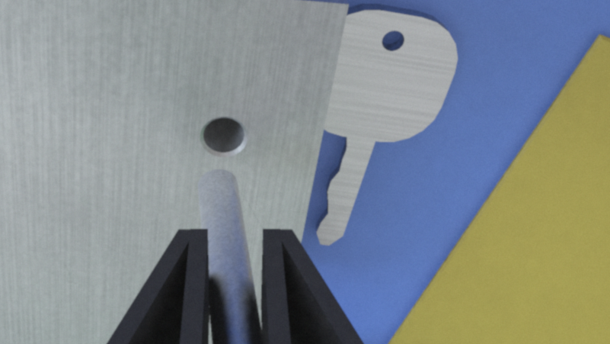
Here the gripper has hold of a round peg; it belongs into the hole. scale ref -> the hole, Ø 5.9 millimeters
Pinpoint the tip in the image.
[217, 185]

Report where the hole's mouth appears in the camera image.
[223, 137]

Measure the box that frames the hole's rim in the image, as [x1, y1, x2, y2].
[203, 119, 244, 154]

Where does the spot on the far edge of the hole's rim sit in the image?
[224, 154]

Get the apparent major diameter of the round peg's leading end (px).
40 px

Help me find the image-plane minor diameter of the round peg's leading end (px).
31 px

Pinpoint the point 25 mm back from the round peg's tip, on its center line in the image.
[235, 324]

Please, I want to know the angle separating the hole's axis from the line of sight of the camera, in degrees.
32.6°

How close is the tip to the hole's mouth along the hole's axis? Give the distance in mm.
7.7 mm

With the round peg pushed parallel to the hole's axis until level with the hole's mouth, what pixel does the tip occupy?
[216, 153]

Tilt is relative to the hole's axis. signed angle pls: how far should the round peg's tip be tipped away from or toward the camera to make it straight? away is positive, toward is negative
+1.6°

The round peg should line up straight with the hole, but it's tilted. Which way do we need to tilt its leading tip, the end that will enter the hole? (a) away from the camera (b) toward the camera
a

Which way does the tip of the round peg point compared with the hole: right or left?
Left

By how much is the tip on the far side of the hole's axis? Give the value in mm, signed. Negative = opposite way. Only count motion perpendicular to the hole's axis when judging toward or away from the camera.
+2.8
